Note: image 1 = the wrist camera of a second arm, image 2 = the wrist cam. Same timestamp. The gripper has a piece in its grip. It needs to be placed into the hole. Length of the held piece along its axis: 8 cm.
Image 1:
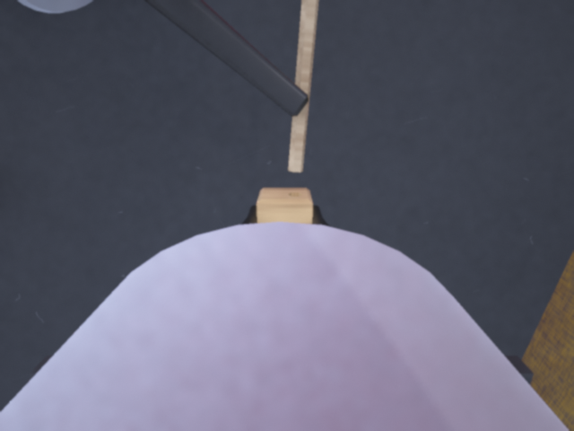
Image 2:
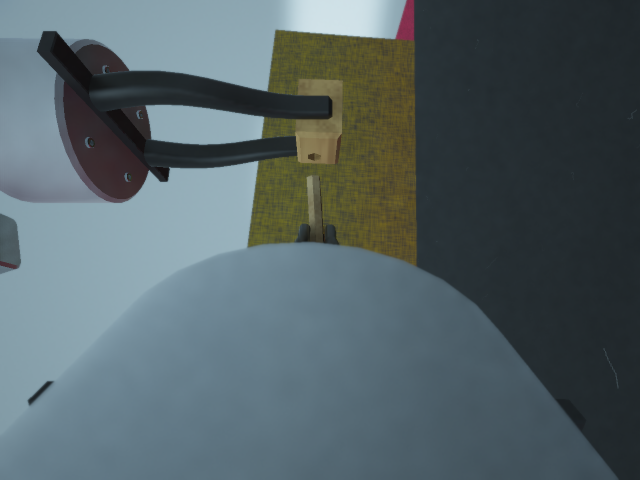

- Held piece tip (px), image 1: (295, 171)
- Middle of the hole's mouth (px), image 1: (295, 194)
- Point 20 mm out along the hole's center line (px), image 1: (295, 156)
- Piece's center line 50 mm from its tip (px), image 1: (304, 64)
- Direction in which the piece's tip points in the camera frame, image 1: [-0.08, 0.96, 0.28]
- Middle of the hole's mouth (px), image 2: (314, 157)
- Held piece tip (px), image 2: (313, 177)
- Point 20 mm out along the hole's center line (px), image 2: (312, 190)
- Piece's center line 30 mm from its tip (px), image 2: (316, 232)
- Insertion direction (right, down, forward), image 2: [0.03, -0.95, 0.30]
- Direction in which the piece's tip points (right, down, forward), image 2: [-0.06, -0.97, 0.22]
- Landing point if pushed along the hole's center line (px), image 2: (314, 157)
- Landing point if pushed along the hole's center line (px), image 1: (295, 194)

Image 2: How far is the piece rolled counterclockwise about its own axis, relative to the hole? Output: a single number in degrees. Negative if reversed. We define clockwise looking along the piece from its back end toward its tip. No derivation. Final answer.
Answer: 10

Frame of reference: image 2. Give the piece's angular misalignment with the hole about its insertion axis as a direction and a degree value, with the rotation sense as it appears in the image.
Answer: anticlockwise 10 deg

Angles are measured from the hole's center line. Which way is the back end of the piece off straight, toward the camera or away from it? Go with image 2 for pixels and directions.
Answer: Away from the camera, by 4°.

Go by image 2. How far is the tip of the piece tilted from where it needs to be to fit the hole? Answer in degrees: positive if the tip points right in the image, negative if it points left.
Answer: -6°

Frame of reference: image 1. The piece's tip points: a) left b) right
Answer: a

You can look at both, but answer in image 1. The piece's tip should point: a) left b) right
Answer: b

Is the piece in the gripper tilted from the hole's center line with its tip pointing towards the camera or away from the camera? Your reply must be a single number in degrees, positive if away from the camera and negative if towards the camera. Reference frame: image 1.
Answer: -6

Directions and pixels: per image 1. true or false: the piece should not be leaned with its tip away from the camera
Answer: false
